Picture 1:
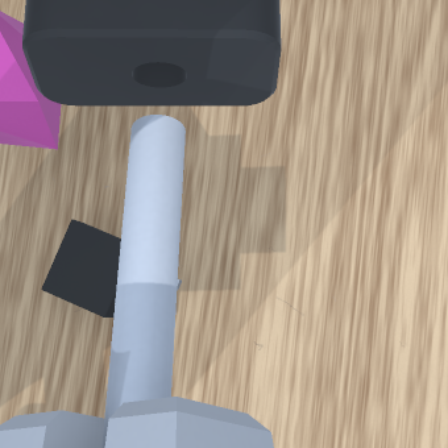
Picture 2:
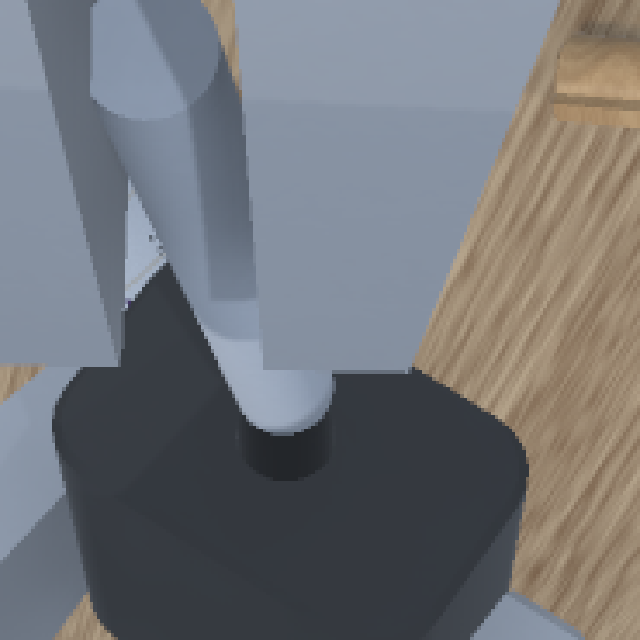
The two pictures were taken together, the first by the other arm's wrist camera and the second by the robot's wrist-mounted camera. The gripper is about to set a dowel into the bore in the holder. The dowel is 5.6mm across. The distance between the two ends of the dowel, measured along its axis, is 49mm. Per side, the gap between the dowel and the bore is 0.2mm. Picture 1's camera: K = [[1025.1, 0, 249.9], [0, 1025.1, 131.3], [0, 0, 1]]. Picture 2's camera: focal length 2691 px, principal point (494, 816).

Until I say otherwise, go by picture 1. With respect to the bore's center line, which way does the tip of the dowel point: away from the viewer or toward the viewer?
away

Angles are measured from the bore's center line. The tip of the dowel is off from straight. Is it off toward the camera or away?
away

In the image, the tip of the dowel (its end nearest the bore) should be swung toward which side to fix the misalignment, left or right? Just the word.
left

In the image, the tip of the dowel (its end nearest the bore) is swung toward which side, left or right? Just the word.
right
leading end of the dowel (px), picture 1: (158, 130)
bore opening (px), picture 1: (159, 75)
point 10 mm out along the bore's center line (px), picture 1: (157, 162)
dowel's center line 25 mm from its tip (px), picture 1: (141, 356)
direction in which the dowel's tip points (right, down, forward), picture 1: [0.01, -0.81, 0.58]
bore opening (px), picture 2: (286, 435)
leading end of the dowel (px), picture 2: (284, 386)
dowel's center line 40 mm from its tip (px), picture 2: (182, 137)
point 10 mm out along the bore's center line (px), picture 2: (283, 359)
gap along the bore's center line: 6.4 mm
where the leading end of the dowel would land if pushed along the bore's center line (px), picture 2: (285, 434)
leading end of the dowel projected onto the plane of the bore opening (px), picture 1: (159, 75)
